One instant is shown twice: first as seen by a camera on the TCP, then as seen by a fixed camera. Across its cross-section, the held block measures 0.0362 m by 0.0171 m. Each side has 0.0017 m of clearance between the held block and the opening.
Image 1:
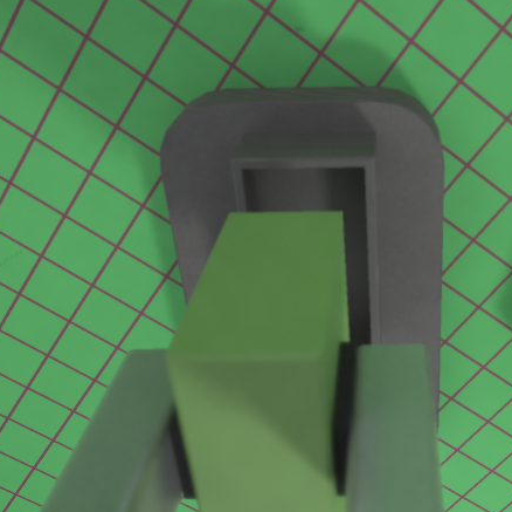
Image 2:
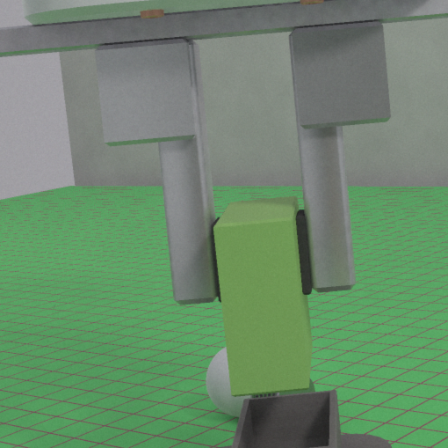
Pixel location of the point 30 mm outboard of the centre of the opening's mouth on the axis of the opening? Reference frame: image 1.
[292, 373]
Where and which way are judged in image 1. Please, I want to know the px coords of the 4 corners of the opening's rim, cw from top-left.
[241, 168], [364, 166], [372, 362], [266, 363]
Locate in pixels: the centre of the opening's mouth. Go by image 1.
[311, 273]
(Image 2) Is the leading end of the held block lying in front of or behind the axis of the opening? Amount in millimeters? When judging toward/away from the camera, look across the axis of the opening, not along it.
0.3 mm in front
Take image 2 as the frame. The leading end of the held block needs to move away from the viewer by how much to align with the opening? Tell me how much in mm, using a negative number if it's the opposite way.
0.3
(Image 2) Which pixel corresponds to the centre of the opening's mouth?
[286, 421]
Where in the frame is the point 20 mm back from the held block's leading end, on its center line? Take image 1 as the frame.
[280, 386]
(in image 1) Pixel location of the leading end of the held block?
[296, 311]
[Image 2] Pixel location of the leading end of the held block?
[274, 370]
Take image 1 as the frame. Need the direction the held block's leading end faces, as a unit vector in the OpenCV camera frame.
[-0.01, -0.52, 0.85]
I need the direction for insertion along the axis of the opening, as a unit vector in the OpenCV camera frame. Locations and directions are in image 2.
[0.10, 0.99, 0.10]
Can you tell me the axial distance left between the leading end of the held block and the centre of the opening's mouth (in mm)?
12.4
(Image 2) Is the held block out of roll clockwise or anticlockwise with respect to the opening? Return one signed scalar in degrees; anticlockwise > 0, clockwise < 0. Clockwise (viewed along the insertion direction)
0
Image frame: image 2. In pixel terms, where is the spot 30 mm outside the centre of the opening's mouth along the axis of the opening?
[273, 296]
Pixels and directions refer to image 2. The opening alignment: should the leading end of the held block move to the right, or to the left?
right
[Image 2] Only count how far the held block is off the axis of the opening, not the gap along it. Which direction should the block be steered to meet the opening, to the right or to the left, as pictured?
It should be steered to the right.
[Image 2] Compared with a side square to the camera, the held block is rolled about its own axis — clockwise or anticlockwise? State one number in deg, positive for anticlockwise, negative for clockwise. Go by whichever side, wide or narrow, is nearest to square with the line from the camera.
-5
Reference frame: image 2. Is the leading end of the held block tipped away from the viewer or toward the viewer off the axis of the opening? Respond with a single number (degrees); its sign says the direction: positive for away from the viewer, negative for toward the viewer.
0
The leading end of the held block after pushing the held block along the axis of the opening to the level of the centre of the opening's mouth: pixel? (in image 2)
[280, 422]
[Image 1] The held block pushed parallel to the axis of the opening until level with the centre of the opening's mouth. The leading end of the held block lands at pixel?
[303, 275]
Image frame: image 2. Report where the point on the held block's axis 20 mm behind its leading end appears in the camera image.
[266, 287]
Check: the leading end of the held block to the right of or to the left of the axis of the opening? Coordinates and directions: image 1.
left
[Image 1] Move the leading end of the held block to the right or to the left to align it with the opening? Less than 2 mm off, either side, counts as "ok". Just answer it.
ok
